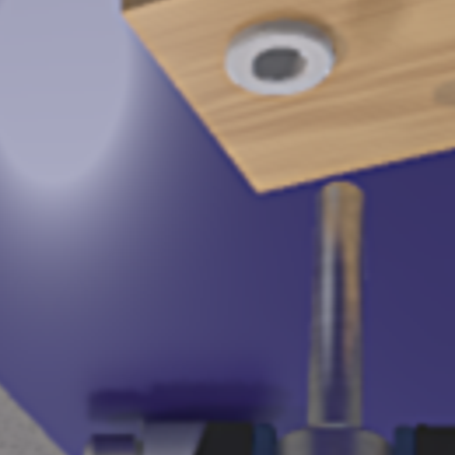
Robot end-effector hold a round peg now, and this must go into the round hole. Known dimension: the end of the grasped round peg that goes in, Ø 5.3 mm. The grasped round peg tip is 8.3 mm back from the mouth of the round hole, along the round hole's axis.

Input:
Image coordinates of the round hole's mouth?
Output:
(280, 65)

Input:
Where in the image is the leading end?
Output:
(340, 191)

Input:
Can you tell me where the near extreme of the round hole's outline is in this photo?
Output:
(278, 49)

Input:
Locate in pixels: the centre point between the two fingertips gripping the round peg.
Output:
(335, 432)

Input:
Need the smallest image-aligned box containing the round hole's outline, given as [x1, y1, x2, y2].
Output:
[252, 48, 307, 82]

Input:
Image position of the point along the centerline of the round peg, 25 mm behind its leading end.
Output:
(335, 406)

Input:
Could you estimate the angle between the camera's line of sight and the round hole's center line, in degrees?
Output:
52°

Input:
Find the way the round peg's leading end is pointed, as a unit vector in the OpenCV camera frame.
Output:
[0.03, -0.91, 0.41]

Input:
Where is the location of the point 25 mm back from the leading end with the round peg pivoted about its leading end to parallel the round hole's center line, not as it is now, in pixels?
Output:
(359, 411)

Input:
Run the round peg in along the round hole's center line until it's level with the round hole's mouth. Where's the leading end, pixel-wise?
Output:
(335, 126)

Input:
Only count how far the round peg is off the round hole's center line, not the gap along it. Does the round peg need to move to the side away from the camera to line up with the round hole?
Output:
No

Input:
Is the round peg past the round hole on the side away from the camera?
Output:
Yes

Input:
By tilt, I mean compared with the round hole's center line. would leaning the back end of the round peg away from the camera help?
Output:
yes

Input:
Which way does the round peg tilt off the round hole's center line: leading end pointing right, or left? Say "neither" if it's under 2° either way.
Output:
Right

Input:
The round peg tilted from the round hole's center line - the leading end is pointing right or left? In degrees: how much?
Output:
Right, 5°
